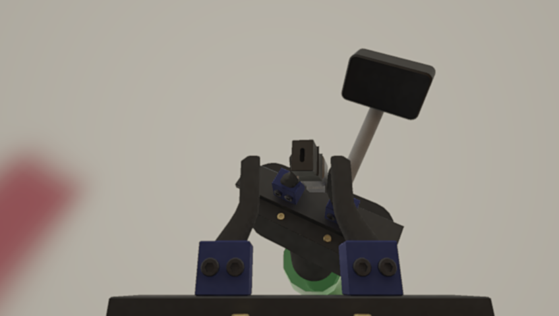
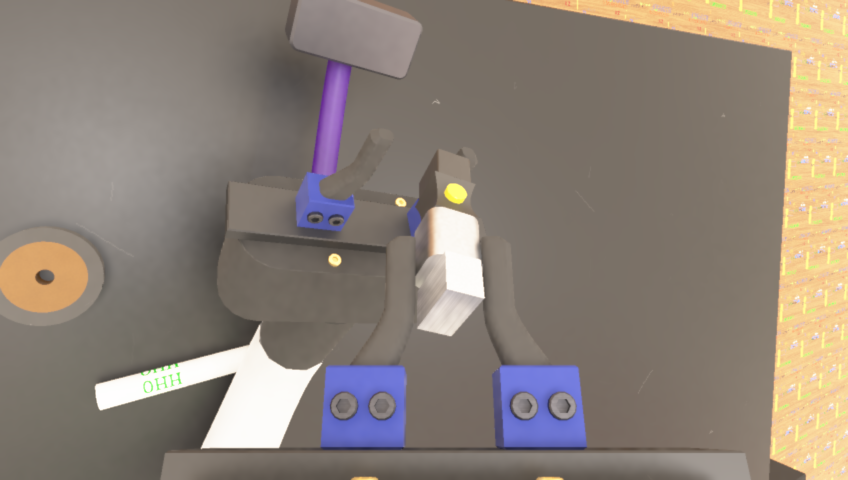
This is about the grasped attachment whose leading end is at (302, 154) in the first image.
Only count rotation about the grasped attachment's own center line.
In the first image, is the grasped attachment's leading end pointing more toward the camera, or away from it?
Toward
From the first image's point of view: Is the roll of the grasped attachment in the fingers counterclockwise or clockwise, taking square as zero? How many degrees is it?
Counterclockwise, 23°
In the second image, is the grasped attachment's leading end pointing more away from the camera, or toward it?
Away
